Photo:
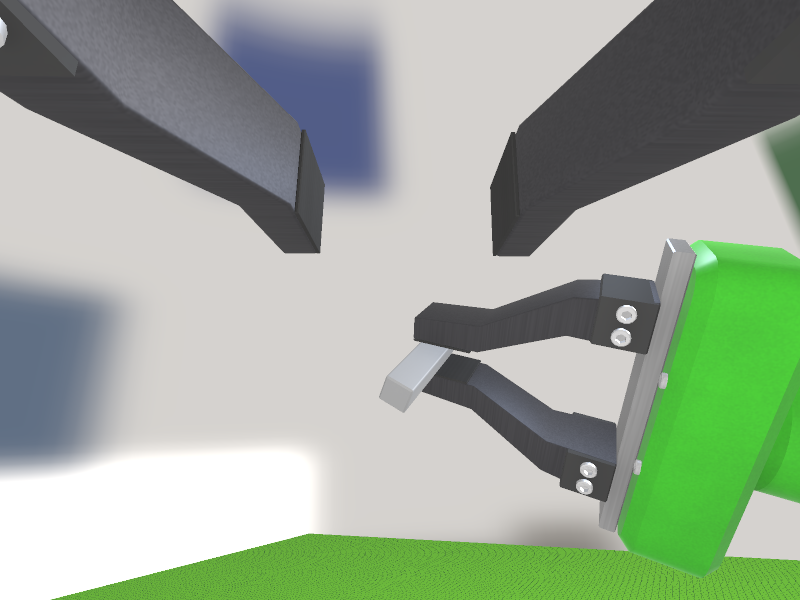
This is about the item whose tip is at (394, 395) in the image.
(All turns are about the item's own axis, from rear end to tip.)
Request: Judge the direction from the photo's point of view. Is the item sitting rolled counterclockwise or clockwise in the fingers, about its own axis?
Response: clockwise
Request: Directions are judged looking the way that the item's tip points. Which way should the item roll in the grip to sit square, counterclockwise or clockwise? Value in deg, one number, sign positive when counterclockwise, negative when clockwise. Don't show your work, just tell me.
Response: -18
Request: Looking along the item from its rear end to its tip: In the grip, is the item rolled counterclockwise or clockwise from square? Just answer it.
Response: counterclockwise
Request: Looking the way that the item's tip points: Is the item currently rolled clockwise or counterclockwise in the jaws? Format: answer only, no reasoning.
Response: counterclockwise
